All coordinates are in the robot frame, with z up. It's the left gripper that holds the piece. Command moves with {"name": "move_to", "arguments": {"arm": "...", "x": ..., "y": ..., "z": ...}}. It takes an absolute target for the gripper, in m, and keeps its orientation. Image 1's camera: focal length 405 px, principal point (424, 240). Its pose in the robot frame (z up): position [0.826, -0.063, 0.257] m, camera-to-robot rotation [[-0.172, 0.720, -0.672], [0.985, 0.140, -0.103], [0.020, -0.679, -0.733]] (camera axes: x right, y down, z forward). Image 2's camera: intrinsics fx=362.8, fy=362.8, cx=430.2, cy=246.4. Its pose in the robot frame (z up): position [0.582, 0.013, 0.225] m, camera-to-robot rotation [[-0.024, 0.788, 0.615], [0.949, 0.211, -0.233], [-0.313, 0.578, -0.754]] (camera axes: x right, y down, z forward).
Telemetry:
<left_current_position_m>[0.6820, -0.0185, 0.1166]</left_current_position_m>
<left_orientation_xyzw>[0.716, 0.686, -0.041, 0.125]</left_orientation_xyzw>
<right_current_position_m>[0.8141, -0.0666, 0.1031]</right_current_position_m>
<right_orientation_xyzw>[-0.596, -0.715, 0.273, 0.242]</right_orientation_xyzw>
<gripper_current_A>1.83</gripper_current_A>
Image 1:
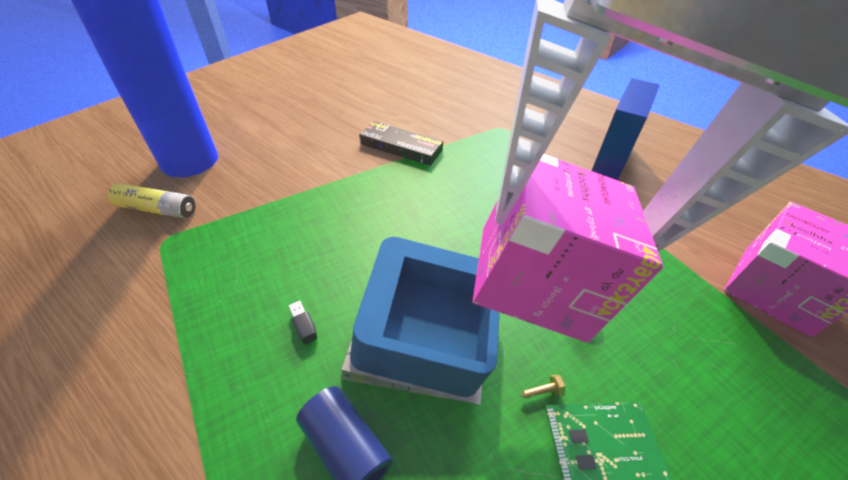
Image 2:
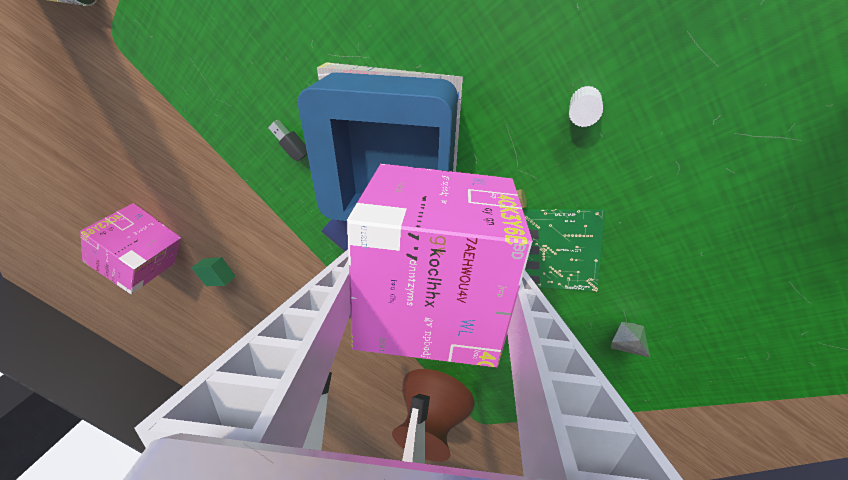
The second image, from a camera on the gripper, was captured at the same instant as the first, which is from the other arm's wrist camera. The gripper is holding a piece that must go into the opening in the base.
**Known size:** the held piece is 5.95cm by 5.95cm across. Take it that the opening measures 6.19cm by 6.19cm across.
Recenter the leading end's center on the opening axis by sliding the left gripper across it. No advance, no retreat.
{"name": "move_to", "arguments": {"arm": "left", "x": 0.6796, "y": -0.0563, "z": 0.1231}}
